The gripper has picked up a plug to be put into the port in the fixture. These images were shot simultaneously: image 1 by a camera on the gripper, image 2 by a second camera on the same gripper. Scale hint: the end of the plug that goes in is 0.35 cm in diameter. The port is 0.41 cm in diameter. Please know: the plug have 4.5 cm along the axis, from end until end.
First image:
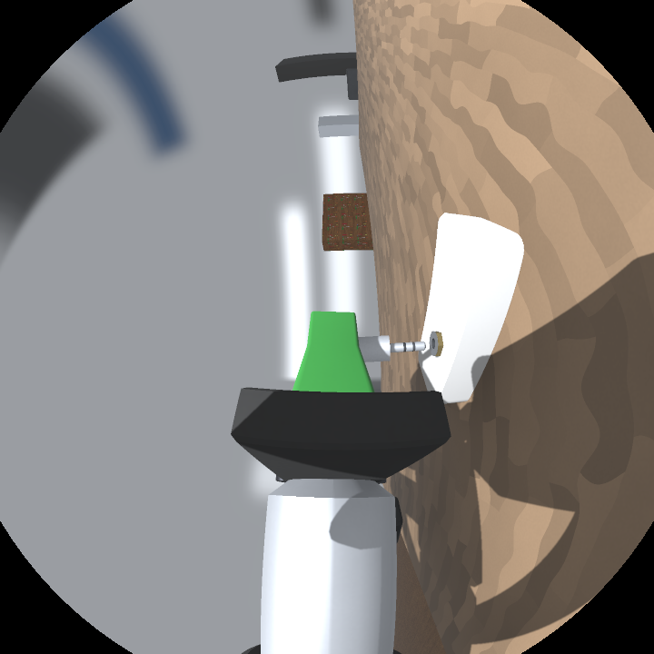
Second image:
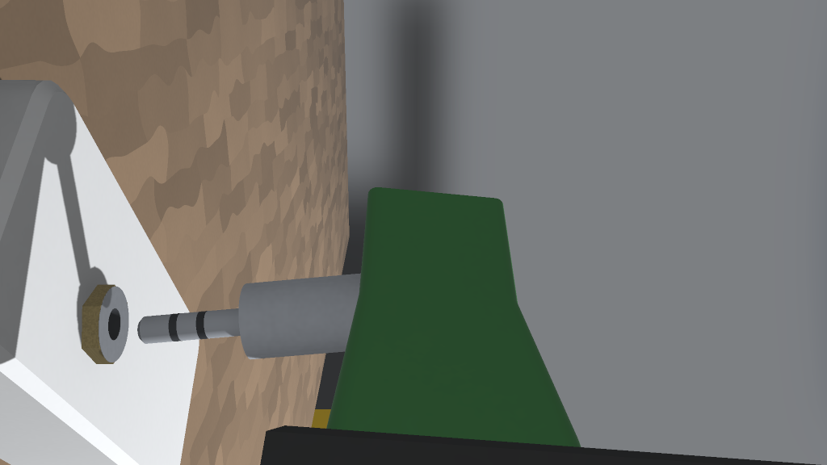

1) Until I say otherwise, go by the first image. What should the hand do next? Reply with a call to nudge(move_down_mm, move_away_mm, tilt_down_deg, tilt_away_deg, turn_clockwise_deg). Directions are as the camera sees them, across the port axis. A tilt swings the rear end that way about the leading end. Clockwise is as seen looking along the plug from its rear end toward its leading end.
nudge(-0.8, 0.6, -2, -6, 0)
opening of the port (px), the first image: (433, 343)
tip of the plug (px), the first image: (425, 345)
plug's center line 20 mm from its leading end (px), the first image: (373, 349)
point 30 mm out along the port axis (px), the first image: (356, 345)
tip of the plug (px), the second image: (141, 330)
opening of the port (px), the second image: (114, 324)
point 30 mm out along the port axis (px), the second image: (347, 324)
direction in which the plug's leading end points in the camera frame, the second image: [-1.00, 0.09, 0.04]
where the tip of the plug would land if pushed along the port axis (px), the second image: (112, 330)
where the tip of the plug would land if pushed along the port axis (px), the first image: (434, 345)
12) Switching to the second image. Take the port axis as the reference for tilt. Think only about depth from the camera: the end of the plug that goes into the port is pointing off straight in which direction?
Away from the camera
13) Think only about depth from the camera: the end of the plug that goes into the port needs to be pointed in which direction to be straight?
Toward the camera
